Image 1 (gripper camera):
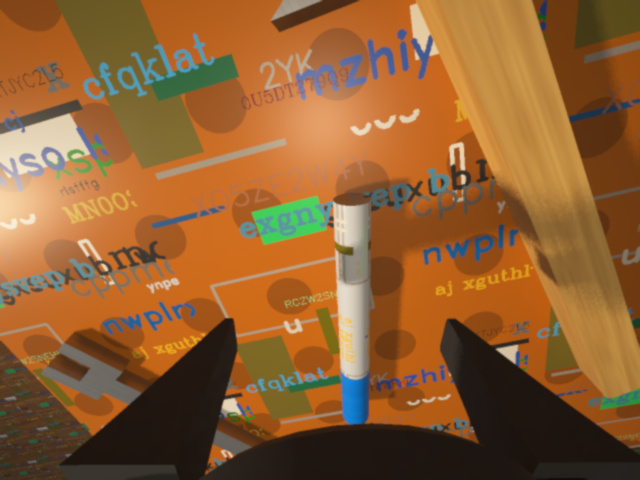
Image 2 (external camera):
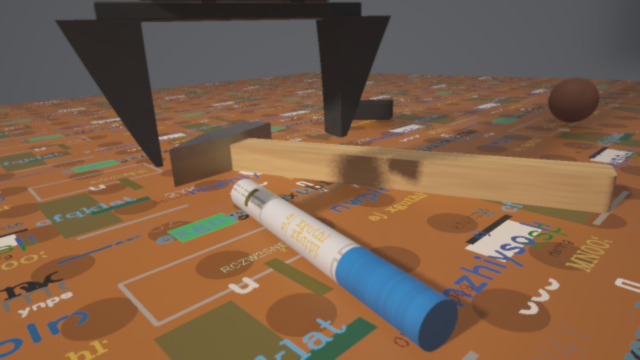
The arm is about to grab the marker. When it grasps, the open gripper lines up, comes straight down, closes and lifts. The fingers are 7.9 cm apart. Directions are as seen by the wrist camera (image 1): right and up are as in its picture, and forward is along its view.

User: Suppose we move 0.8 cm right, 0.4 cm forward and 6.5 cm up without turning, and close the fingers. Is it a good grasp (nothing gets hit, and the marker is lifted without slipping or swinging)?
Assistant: No
